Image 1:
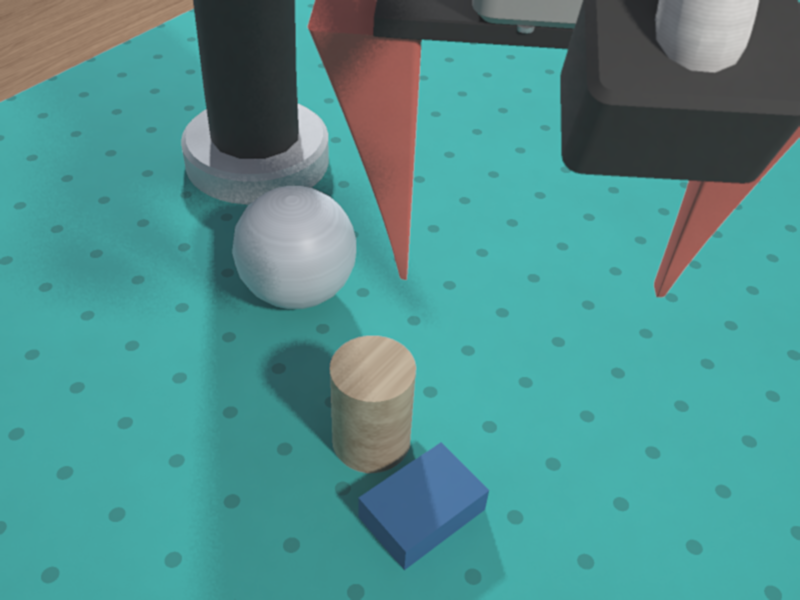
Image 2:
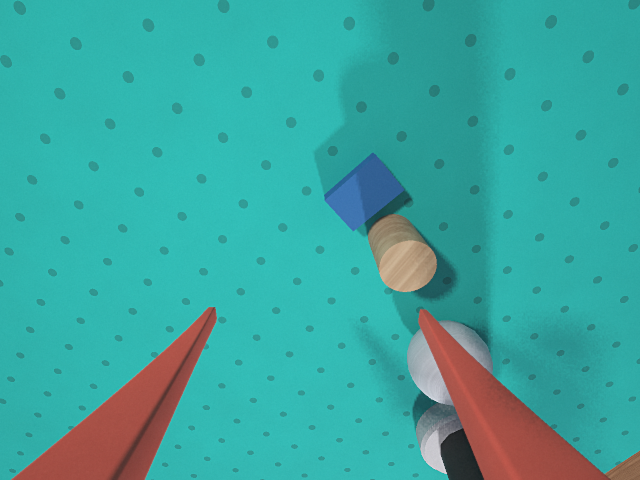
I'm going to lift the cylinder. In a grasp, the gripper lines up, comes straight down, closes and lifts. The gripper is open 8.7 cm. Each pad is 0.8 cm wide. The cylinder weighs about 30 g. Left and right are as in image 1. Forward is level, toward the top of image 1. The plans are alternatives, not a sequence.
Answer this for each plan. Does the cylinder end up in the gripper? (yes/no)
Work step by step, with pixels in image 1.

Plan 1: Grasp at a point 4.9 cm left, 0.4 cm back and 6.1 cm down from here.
Open fingertips: [278, 389] and [495, 405]
Their height above the table: 5.3 cm
Way in: clear.
Between the pads: nothing. They close 0.2 cm short of it.
Answer: no

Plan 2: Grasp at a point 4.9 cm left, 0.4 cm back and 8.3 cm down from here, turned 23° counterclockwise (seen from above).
Open fingertips: [281, 456] and [480, 404]
Their height above the table: 3.2 cm
Way in: clear.
The fingers overlap it by 1.9 cm from their tips.
They meet a corner or a slope.
That's too steep for friction to hold.
Answer: no

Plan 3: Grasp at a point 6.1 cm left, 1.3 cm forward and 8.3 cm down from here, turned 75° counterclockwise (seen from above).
Open fingertips: [318, 476] and [390, 325]
Their height above the table: 3.2 cm
Way in: clear.
The fingers overlap it by 1.9 cm from their tips.
Width at the pads: 3.4 cm
Once gripped, the pads press on it about 10° from head-on.
Weight: about 30 g
Center of mass: [372, 405], 0.6 cm horizontally from the middle of where it's gripped
The pads can hold that.
Answer: yes

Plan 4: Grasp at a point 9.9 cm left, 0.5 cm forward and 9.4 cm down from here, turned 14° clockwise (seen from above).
Open fingertips: [179, 396] and [365, 450]
Their height above the table: 2.1 cm
Way in: a finger hits the cylinder at [368, 401].
Answer: no

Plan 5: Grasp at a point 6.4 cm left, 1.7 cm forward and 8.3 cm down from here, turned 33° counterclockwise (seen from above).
Open fingertips: [258, 426] and [436, 352]
Their height above the table: 3.2 cm
Way in: clear.
The fingers overlap it by 1.9 cm from their tips.
Width at the pads: 3.3 cm
Once gripped, the pads press on it about 20° from head-on.
Weight: about 30 g
Center of mass: [372, 405], 0.8 cm horizontally from the middle of where it's gripped
The pads can hold that.
Answer: yes
